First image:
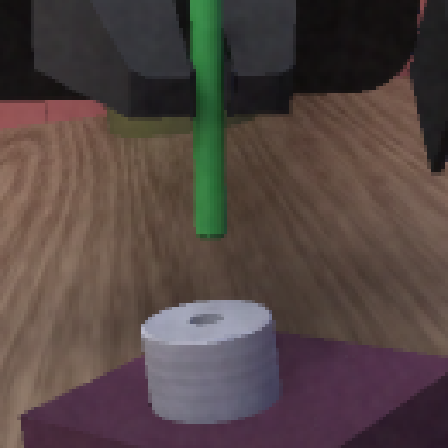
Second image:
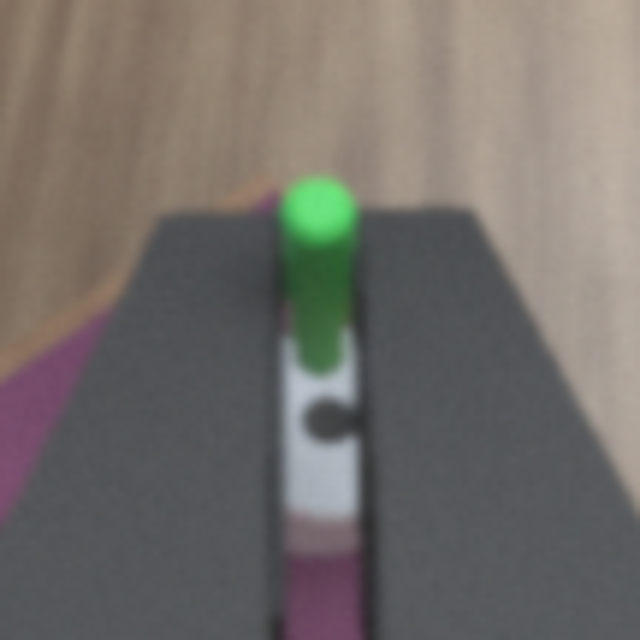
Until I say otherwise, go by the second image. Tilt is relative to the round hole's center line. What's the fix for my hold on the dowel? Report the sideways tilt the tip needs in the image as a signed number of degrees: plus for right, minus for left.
-4°
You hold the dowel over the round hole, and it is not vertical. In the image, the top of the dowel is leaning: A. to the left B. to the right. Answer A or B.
A
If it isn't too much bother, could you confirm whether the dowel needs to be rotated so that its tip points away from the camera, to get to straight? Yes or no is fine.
No
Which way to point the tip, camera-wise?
Toward the camera.
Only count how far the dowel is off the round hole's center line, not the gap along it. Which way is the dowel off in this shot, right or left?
It's off to the left.
